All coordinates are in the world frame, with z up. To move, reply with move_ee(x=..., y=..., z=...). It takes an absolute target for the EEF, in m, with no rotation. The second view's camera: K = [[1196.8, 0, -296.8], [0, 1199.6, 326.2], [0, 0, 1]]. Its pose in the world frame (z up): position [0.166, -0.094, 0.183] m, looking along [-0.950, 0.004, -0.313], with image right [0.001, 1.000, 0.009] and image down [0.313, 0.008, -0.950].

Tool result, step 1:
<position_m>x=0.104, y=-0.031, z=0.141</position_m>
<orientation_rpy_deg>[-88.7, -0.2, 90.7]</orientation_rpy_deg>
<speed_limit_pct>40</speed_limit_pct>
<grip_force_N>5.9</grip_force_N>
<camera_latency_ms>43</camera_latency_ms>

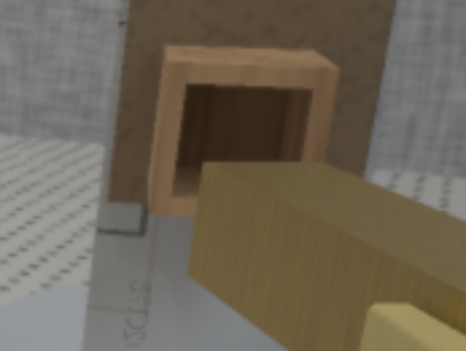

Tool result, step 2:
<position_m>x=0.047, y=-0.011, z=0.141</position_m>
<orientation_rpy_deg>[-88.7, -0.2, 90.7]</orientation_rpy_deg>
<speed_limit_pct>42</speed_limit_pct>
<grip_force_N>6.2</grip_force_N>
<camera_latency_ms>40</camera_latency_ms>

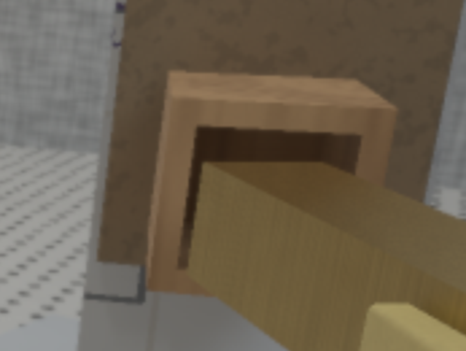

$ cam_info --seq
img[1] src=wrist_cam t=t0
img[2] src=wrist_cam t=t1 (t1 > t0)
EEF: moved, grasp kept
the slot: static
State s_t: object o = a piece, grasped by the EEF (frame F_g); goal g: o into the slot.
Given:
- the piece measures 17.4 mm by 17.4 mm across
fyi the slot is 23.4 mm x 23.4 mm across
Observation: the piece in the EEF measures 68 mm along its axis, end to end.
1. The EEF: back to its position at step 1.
move_ee(x=0.104, y=-0.031, z=0.141)

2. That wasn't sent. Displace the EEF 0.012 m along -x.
move_ee(x=0.035, y=-0.011, z=0.141)
